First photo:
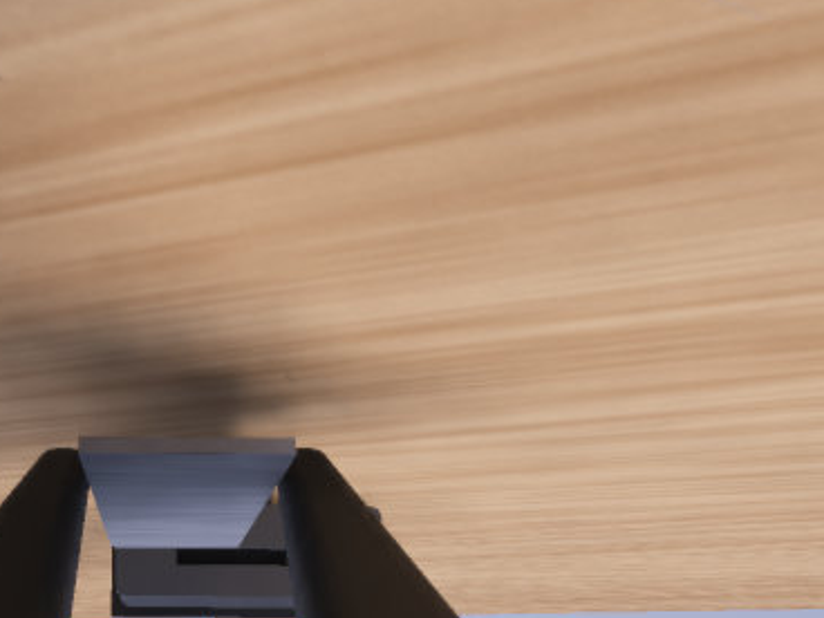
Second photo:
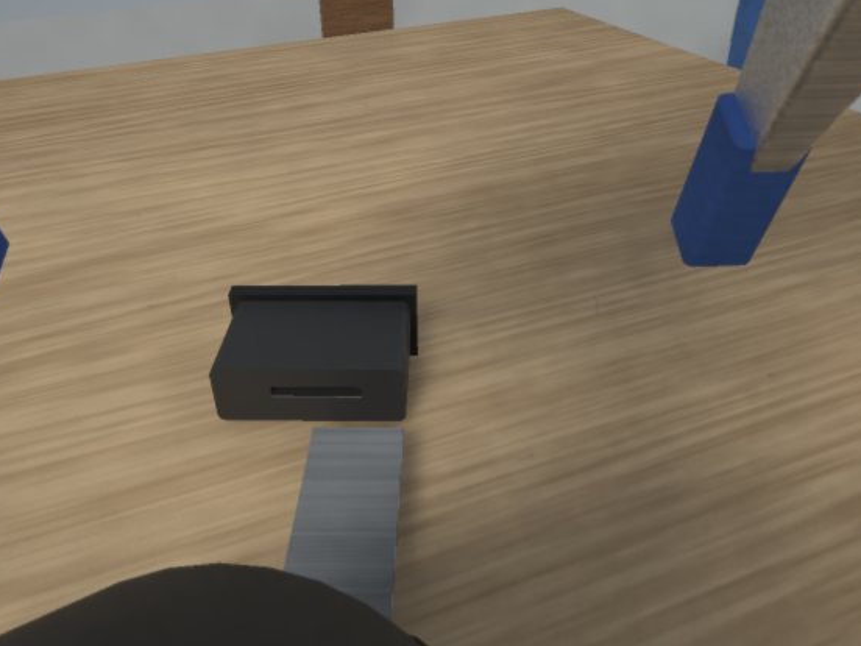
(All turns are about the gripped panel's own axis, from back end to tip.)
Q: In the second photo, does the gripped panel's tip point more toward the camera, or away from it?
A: Away
